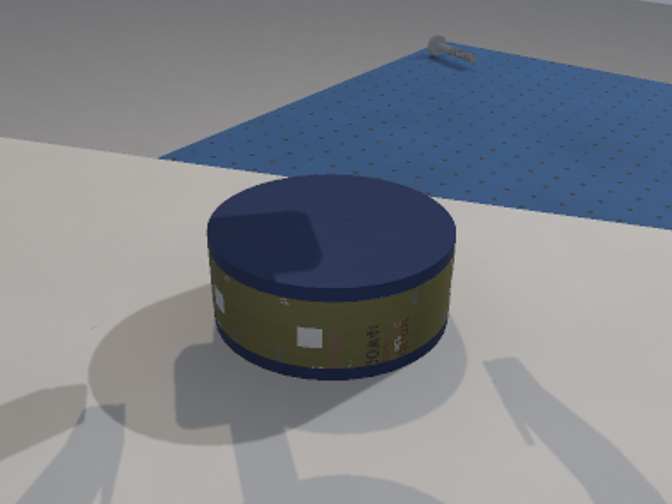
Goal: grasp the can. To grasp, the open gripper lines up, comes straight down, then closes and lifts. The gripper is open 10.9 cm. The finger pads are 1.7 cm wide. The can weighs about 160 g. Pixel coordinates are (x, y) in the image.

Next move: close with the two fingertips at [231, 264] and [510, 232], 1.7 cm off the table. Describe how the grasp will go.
A finger hits the can on the way in.
